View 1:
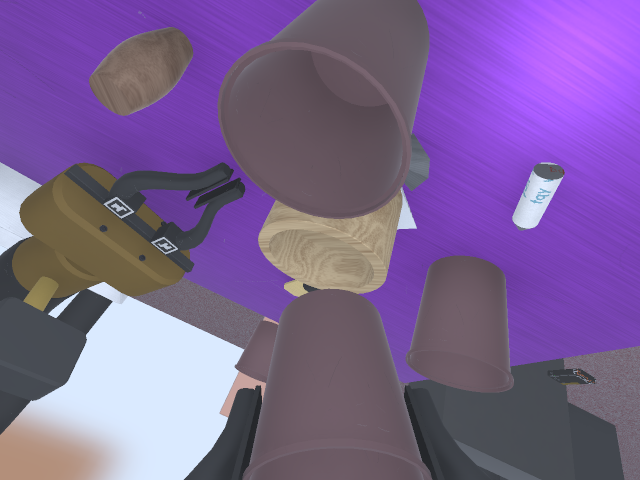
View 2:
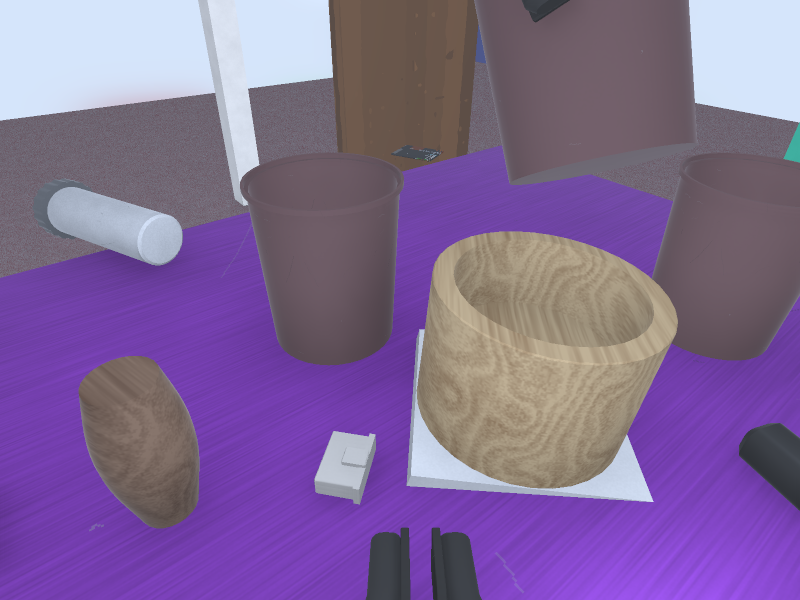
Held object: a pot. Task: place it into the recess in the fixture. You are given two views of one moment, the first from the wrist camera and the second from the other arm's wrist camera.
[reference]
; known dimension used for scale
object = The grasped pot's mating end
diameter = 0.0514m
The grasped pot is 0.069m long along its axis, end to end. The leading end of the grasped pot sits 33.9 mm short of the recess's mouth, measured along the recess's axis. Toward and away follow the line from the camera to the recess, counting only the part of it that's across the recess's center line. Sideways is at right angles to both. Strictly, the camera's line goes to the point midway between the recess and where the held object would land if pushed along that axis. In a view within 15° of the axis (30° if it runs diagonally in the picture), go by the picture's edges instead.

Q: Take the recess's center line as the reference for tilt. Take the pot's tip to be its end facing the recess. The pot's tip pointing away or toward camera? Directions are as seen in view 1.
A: away

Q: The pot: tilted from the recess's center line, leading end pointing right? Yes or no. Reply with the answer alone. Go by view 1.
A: No

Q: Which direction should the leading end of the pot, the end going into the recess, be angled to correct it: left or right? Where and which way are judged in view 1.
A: right

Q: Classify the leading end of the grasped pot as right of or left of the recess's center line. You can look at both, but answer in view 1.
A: Right

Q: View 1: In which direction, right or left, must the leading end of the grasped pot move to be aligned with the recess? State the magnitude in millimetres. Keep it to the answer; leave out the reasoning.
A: Left, 15.8 mm
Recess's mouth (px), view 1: [320, 262]
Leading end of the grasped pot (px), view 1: [330, 328]
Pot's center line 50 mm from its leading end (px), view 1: [334, 432]
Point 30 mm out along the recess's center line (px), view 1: [302, 312]
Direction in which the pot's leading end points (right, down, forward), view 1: [0.00, -0.52, 0.86]
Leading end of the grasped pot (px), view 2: [597, 166]
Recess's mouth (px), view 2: [550, 284]
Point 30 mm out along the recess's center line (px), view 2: [577, 193]
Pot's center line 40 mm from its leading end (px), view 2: [579, 26]
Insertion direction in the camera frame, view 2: [-0.08, 0.82, 0.56]
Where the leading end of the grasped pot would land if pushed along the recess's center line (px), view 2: [567, 265]
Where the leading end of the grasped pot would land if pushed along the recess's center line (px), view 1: [347, 270]
